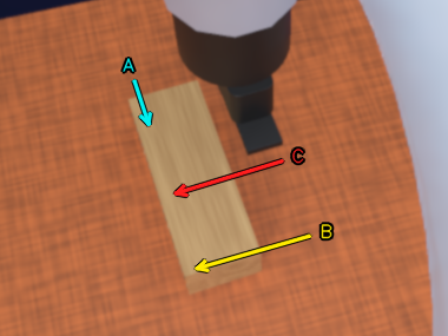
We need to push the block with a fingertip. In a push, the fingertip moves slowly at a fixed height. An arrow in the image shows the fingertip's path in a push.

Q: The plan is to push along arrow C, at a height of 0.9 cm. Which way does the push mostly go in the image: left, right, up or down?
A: left

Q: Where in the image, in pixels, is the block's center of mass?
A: (193, 183)

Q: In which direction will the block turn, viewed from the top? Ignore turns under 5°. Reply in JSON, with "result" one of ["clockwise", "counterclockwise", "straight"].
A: {"result": "straight"}
